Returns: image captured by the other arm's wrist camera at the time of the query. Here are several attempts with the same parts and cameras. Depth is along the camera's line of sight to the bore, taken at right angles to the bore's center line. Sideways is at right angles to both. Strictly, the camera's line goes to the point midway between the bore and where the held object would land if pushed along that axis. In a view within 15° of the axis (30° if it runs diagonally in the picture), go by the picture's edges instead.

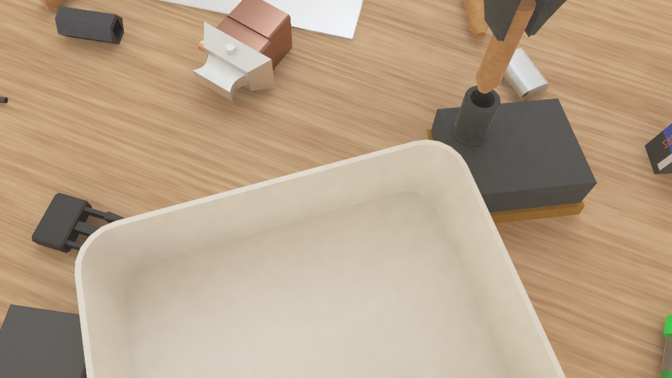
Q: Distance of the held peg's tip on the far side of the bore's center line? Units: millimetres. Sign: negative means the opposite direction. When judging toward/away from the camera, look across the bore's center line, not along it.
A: +2.3
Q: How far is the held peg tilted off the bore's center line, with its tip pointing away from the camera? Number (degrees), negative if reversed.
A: -1
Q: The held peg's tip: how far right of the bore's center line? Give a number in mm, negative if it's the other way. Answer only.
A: -1.3
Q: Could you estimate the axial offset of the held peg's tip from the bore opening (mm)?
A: 4.0

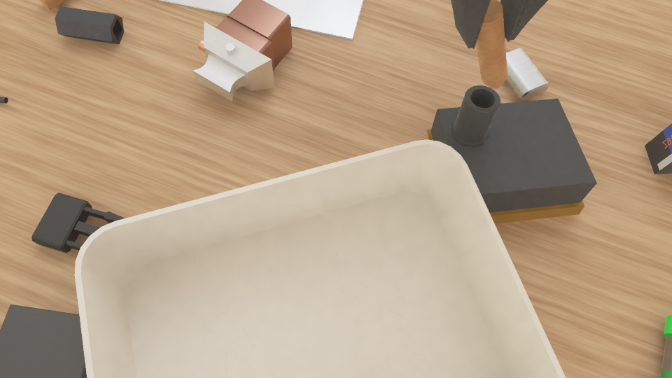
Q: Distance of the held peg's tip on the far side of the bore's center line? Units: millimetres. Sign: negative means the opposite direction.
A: +2.9
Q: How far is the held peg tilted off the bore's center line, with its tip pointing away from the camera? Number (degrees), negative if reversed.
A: +15
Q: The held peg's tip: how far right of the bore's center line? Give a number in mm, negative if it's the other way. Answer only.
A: +3.1
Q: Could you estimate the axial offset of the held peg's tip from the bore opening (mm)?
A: 9.2

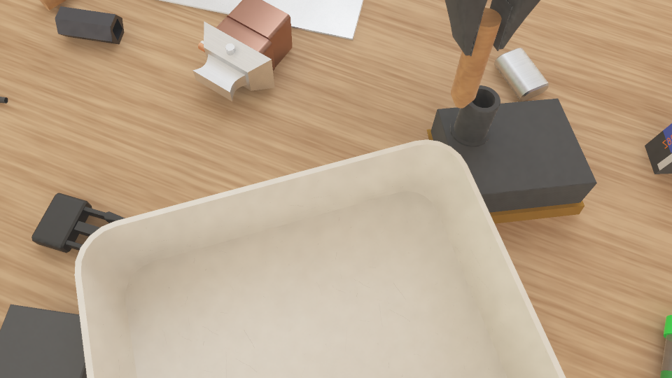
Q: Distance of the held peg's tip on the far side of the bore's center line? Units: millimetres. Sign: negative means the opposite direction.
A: -8.5
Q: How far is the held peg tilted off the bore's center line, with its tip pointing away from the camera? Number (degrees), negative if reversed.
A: -1
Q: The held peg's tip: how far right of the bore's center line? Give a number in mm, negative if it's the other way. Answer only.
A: -9.6
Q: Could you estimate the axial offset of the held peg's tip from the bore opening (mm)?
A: 0.3
